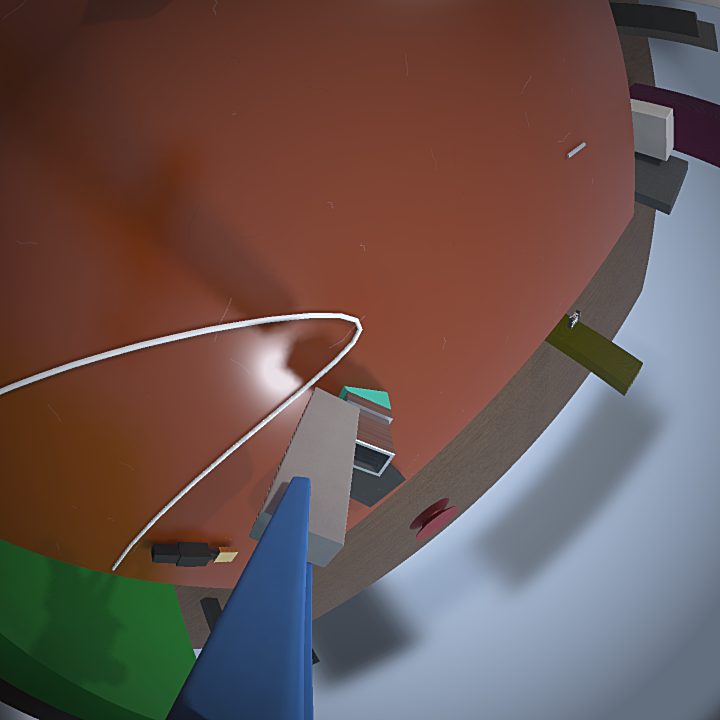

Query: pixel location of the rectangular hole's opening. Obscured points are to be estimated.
(364, 458)
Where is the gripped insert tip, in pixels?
(332, 408)
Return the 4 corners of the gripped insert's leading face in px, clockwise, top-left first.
(315, 386), (360, 408), (347, 429), (304, 409)
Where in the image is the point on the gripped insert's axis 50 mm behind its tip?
(312, 477)
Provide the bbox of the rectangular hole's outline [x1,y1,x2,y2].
[339, 440, 390, 473]
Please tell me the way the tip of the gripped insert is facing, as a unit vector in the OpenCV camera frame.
[0.05, -0.31, 0.95]
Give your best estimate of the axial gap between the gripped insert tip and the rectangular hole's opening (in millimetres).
1 mm
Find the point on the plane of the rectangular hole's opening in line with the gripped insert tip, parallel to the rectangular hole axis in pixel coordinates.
(332, 407)
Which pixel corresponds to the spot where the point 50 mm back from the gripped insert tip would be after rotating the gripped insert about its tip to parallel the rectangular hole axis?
(324, 482)
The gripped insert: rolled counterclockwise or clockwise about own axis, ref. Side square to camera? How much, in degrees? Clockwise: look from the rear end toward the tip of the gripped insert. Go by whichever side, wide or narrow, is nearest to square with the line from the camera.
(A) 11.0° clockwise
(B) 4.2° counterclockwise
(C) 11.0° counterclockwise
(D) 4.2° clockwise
A
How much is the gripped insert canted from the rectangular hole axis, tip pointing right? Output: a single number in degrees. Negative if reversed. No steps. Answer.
4.4
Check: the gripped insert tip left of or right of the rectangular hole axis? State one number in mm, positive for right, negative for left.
-16
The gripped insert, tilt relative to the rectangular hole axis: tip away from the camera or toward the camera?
Away
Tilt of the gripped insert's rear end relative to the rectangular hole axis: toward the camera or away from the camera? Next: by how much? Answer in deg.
Toward, 2.4°
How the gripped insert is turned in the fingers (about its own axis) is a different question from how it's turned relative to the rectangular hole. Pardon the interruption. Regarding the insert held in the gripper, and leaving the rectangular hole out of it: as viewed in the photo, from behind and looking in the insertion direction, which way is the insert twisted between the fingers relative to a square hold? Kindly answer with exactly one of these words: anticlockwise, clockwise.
clockwise
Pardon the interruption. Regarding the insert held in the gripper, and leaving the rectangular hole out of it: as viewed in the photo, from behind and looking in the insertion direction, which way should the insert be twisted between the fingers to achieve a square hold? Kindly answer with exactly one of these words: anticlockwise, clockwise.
anticlockwise
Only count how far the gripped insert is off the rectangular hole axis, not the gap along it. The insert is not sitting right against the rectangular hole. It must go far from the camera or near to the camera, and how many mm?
Far from the camera, by 30 mm.
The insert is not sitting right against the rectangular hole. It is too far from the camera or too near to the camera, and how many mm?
Too near to the camera, by 30 mm.
